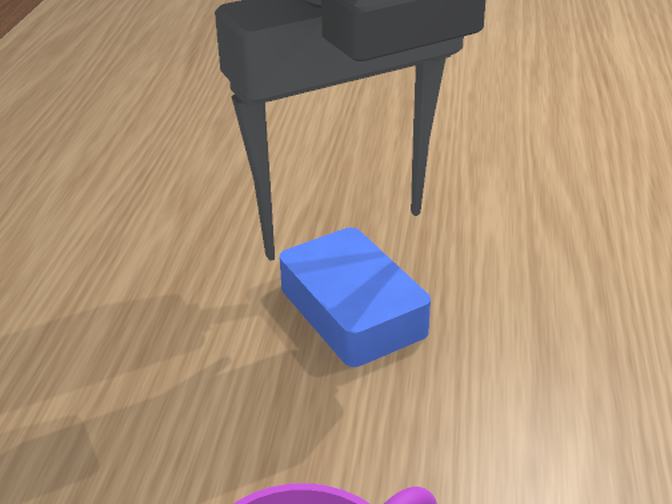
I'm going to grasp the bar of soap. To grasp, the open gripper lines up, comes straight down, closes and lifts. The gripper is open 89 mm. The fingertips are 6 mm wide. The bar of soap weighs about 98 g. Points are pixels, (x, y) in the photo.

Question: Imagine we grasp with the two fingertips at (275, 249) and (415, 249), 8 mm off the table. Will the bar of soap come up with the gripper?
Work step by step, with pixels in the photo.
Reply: Way in: clear.
The fingers overlap it by 17 mm from their tips.
They only catch its edge, so the first finger pushes it aside.
Answer: No.
